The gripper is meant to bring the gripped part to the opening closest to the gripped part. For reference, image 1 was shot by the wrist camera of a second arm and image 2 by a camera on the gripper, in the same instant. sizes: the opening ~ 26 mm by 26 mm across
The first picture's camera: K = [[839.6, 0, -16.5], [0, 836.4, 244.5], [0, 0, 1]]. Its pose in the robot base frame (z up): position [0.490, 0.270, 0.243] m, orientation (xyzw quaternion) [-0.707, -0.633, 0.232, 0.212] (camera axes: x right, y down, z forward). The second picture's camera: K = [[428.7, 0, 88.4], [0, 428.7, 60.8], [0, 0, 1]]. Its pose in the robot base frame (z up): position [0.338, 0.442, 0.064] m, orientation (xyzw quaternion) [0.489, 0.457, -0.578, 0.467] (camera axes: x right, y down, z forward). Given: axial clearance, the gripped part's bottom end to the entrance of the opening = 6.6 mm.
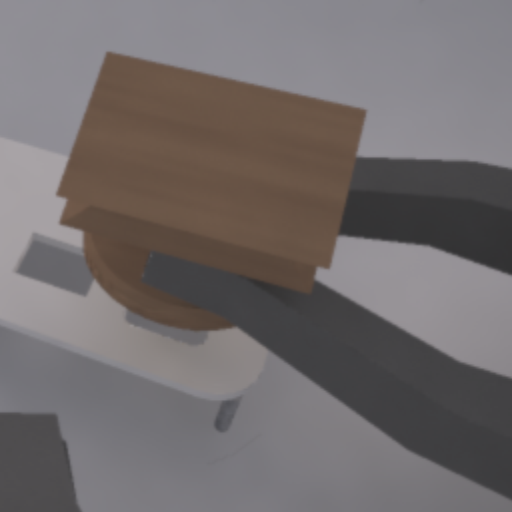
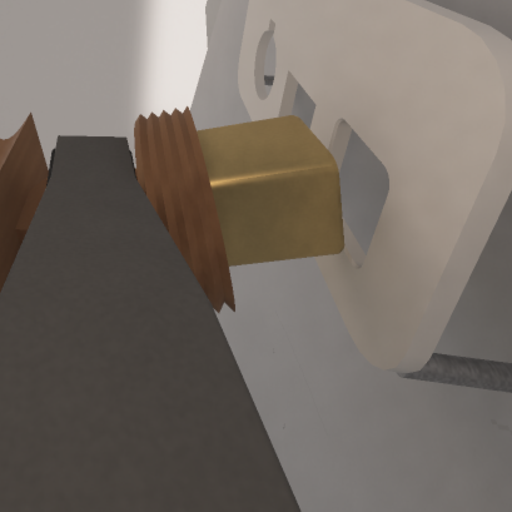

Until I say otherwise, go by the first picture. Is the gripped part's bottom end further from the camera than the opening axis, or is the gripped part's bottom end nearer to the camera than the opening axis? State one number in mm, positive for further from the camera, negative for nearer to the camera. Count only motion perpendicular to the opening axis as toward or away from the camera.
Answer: +1

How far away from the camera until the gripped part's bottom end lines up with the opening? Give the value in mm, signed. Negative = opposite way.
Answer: -1
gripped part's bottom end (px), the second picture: [318, 178]
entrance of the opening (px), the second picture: [347, 188]
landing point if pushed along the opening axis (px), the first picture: [171, 297]
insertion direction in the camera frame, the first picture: [0.06, 0.59, 0.80]
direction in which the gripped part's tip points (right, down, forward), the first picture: [0.12, 0.36, 0.92]
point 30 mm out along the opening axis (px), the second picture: [220, 176]
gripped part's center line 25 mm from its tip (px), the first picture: [181, 258]
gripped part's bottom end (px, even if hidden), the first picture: [174, 286]

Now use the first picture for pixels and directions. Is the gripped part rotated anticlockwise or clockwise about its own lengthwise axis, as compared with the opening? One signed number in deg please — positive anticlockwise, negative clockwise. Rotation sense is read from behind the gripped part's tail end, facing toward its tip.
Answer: +4

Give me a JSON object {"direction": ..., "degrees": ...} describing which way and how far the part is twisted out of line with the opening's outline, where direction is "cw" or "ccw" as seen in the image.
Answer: {"direction": "ccw", "degrees": 4}
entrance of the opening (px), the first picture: [173, 301]
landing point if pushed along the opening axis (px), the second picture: [347, 181]

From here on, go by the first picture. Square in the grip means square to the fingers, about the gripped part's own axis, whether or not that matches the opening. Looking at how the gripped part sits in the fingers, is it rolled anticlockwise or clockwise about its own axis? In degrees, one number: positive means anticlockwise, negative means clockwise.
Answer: 0
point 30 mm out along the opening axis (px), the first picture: [185, 246]
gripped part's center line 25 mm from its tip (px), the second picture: [214, 193]

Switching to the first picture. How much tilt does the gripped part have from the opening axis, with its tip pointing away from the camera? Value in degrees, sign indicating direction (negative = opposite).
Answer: +15

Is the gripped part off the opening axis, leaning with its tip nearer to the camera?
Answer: no

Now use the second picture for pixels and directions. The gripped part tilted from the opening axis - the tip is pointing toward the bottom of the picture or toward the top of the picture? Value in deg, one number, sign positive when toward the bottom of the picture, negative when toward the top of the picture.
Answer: -14
